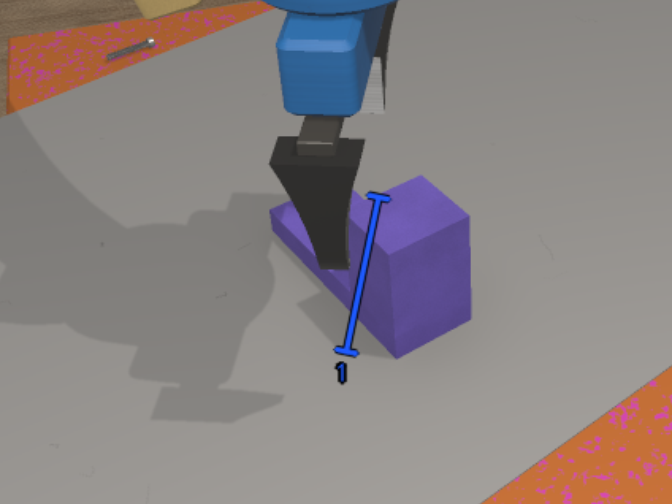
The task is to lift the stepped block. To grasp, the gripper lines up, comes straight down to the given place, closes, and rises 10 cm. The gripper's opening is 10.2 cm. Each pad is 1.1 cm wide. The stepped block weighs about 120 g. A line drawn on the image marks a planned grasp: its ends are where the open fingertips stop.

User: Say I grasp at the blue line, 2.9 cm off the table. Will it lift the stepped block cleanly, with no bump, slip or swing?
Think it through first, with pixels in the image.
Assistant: Open fingertips: (346, 351) and (378, 197)
Way in: clear.
The fingers overlap it by 3.2 cm from their tips.
They meet a corner or a slope.
That's too steep for friction to hold.
Answer: No
